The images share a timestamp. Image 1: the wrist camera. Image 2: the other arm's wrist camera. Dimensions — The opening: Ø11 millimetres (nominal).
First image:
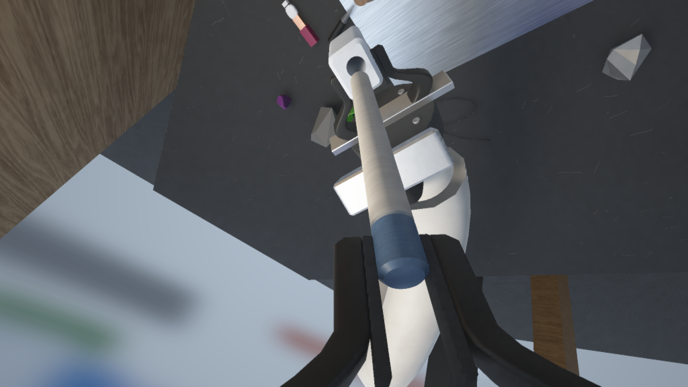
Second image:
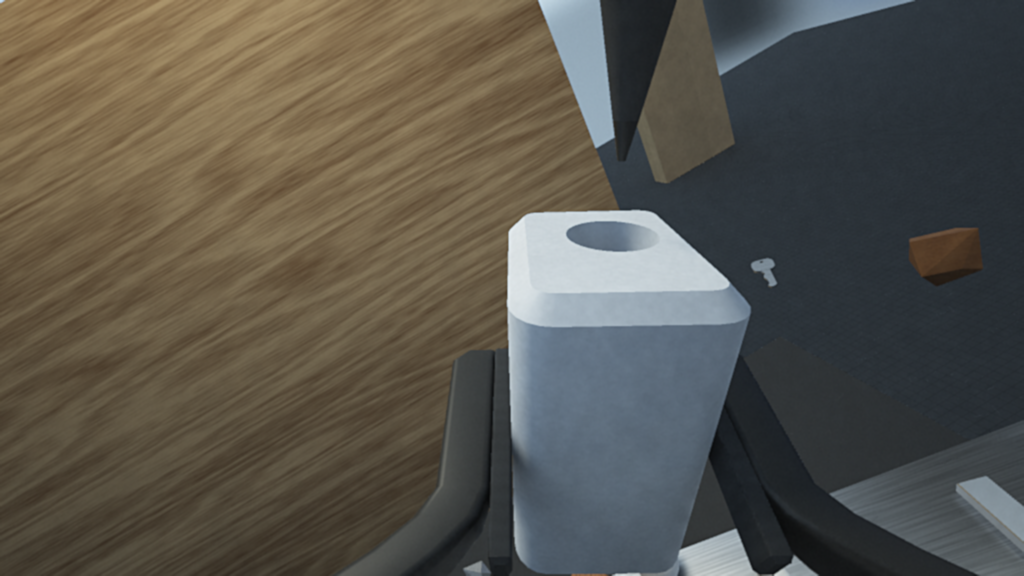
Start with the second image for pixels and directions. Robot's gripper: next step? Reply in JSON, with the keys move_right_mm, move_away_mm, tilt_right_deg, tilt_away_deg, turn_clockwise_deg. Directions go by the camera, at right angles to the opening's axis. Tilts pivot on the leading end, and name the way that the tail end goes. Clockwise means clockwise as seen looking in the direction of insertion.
{"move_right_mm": -0.3, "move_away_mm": -0.2, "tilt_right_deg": 0, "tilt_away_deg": 0, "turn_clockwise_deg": 0}

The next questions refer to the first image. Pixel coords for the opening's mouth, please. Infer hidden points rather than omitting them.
[356, 67]

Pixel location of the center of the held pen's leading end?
[357, 71]

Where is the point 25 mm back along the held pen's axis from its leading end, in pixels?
[361, 87]

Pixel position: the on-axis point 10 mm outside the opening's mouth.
[357, 72]

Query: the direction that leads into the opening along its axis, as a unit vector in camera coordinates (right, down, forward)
[-0.02, -0.65, 0.76]

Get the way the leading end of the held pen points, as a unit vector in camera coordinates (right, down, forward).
[-0.02, -0.64, 0.76]

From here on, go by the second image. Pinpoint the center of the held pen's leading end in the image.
[621, 160]

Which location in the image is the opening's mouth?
[611, 234]

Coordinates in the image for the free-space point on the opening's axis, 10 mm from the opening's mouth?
[620, 147]

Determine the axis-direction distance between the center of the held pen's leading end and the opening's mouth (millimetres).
8.6

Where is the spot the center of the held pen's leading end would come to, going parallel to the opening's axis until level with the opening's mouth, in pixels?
[613, 234]

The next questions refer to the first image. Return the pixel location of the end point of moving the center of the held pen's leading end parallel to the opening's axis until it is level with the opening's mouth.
[356, 66]
